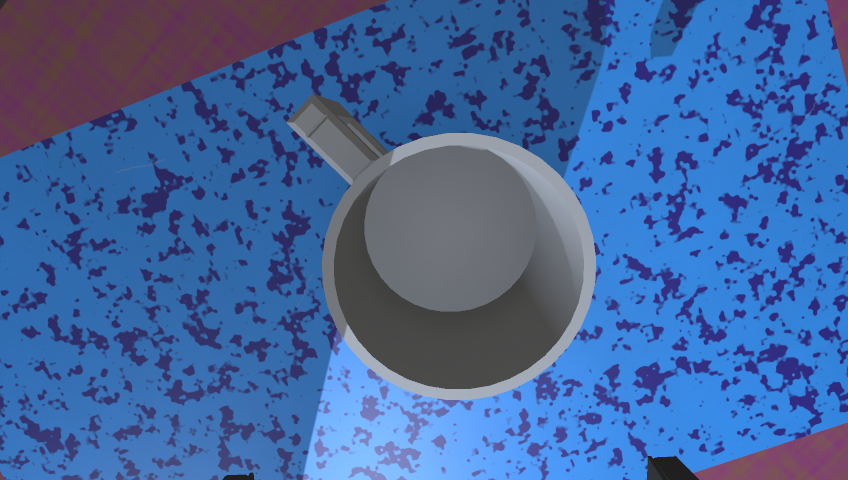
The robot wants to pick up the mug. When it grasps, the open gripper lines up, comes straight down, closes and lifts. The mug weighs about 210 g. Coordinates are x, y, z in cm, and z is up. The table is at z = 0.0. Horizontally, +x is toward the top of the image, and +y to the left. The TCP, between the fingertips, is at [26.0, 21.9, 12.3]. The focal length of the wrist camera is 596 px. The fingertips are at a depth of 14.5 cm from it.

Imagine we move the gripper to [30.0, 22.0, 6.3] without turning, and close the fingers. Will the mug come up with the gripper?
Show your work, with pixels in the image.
Open fingertips: [298, 272] and [586, 258]
Their height above the table: 6.3 cm
Way in: clear.
The fingers overlap it by 2.1 cm from their tips.
Width at the pads: 7.9 cm
Once gripped, the pads press on it head-on.
Weight: about 210 g
Center of mass: [441, 231], 0.9 cm horizontally from the middle of where it's gripped
The pads can hold that.
Answer: Yes
